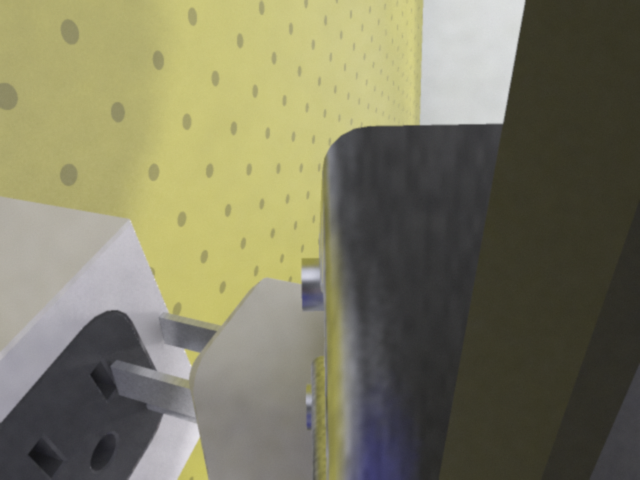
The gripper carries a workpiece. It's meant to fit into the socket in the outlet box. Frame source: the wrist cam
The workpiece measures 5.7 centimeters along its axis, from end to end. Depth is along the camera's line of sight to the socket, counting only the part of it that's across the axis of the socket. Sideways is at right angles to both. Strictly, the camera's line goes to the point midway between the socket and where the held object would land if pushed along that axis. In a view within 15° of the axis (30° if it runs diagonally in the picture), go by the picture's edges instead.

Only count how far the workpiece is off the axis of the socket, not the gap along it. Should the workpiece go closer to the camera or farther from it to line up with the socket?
Closer

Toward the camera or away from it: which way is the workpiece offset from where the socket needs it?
Away

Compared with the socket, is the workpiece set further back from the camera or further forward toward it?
Further back

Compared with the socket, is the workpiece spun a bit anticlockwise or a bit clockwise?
clockwise

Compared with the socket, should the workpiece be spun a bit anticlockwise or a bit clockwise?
anticlockwise

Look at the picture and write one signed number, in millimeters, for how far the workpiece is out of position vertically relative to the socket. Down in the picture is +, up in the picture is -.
-11.4 mm
